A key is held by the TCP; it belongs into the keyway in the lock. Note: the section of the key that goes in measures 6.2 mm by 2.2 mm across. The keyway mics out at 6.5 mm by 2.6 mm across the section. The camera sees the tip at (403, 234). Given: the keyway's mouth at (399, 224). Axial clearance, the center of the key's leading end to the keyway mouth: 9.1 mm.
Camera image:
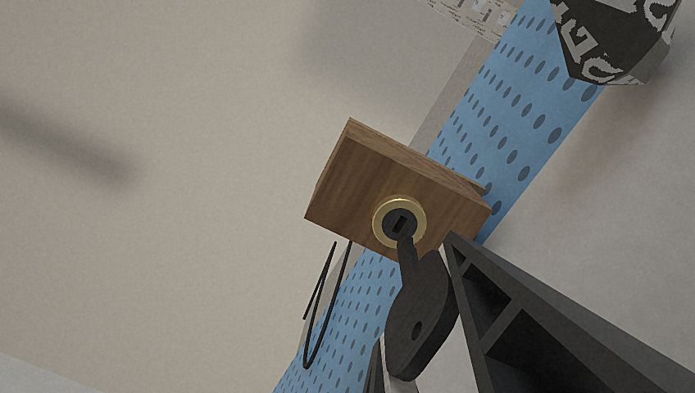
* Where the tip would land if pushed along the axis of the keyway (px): (401, 223)
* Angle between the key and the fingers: 3°
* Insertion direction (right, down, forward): [0.04, -0.33, 0.94]
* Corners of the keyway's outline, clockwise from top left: (400, 215), (407, 218), (398, 234), (391, 230)
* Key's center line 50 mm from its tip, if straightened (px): (428, 342)
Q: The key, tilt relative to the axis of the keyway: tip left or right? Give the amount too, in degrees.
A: Right, 1°
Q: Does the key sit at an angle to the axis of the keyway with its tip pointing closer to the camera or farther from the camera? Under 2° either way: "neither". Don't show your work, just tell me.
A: neither
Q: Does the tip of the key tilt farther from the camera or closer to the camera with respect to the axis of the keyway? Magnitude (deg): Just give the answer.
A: Farther, 1°
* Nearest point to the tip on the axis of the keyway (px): (402, 236)
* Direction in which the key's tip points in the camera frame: [0.05, -0.32, 0.95]
